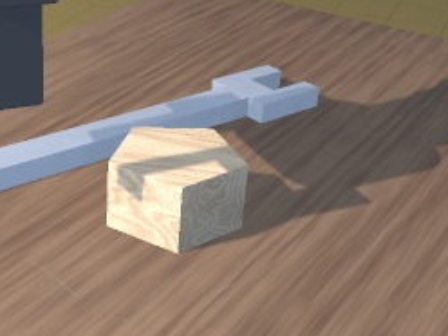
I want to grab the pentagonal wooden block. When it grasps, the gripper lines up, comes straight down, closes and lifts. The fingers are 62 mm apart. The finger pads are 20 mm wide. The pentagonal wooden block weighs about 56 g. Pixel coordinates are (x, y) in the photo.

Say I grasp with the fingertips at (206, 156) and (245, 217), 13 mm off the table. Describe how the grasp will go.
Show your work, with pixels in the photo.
Way in: clear.
The fingers overlap it by 21 mm from their tips.
Width at the pads: 46 mm
Once gripped, the pads press on it about 20° from head-on.
Weight: about 56 g
Center of mass: (175, 184), 24 mm horizontally from the middle of where it's gripped
The pads can hold that.
Answer: It's held firmly, and lifts cleanly.
